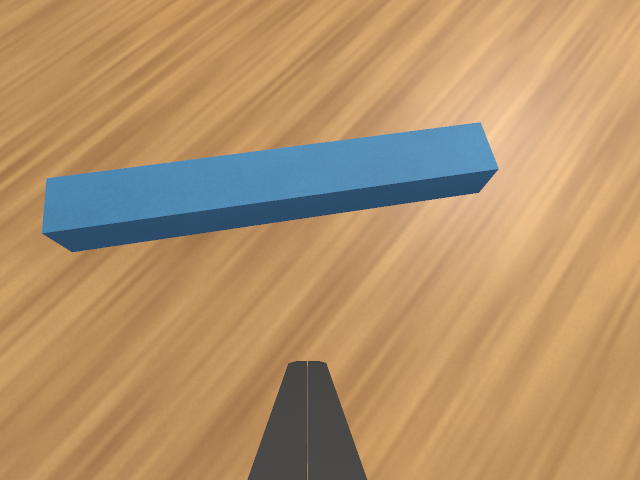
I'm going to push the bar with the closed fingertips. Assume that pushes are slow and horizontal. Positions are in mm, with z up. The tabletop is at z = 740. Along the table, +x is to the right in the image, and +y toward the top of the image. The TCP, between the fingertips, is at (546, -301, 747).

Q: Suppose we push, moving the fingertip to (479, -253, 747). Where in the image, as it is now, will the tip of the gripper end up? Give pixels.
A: (72, 193)

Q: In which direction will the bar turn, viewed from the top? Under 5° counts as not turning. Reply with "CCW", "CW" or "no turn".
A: CW

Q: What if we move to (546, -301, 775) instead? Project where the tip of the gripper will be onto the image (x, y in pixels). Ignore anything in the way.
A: (307, 364)
